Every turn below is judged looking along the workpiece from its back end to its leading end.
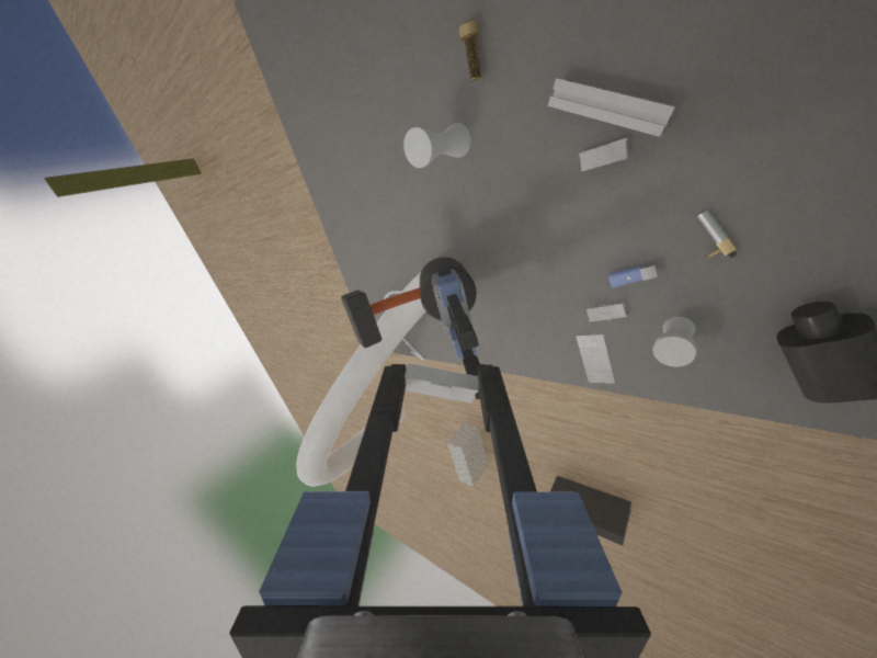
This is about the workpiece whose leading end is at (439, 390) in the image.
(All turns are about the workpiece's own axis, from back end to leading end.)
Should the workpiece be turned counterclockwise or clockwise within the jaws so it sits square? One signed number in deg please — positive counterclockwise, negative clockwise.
8
